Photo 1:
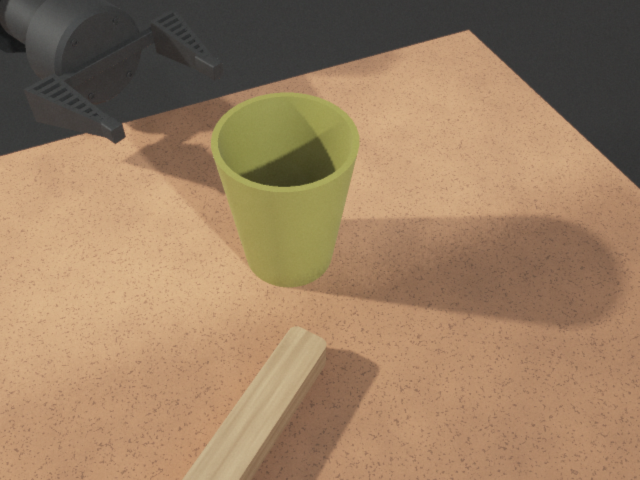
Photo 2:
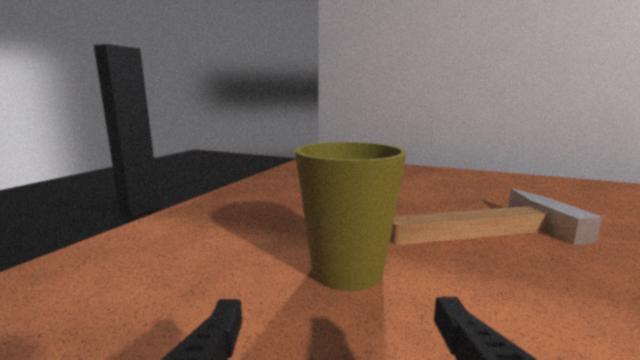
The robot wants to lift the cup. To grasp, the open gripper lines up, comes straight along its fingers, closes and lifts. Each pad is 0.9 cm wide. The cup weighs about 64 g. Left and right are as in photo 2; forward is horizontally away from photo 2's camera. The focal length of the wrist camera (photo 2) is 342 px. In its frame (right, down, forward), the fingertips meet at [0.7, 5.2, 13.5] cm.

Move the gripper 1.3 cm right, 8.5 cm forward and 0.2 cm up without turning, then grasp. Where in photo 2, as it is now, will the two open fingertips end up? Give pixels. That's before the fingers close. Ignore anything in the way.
[292, 224] and [412, 223]

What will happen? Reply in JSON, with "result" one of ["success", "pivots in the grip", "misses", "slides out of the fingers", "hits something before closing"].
{"result": "slides out of the fingers"}
